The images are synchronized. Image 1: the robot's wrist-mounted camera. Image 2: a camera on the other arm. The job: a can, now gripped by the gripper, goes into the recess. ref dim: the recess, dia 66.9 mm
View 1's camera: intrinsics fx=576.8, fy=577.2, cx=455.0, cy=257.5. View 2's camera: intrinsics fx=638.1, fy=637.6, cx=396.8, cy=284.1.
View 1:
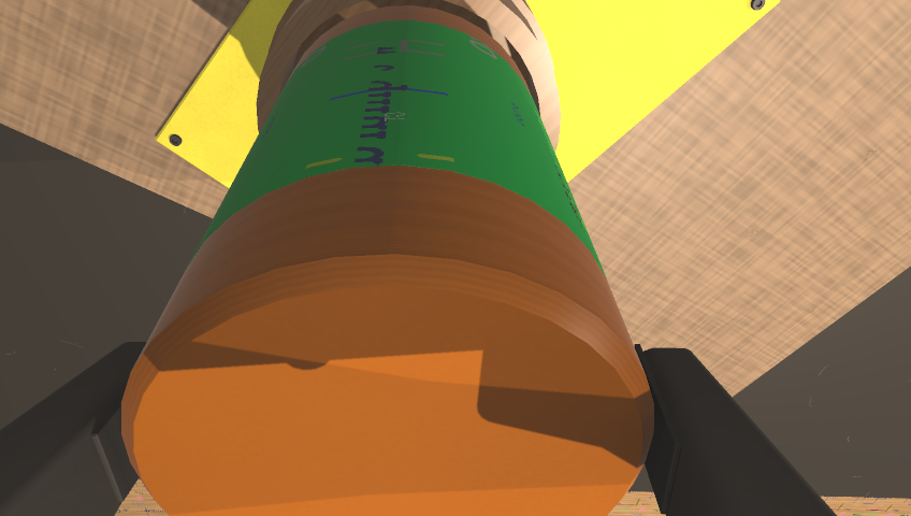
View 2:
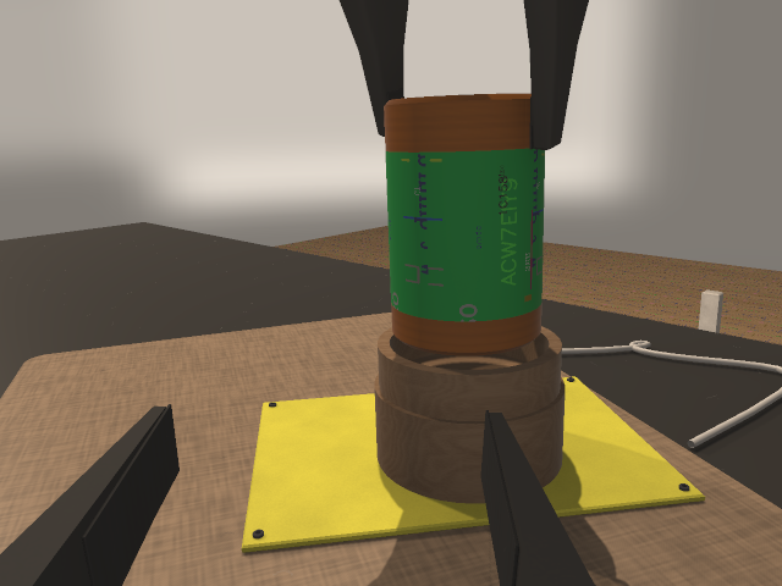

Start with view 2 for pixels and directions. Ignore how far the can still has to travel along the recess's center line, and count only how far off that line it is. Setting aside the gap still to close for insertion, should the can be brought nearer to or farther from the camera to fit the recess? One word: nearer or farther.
farther
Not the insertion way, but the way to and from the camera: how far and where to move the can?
1.5 mm farther from the camera
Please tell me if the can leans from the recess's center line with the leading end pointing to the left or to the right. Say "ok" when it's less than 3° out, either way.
ok
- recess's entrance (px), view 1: (410, 134)
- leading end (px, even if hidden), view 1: (410, 135)
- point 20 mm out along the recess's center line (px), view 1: (408, 171)
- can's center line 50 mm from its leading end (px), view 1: (405, 253)
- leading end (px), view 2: (465, 331)
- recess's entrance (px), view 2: (468, 340)
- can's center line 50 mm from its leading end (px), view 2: (464, 213)
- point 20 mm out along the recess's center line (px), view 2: (468, 294)
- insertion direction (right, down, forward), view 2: [0.03, 0.97, 0.25]
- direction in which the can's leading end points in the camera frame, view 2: [0.03, 0.97, 0.24]
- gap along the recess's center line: 4.3 mm
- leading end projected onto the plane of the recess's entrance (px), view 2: (465, 341)
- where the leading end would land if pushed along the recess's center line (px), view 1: (410, 128)
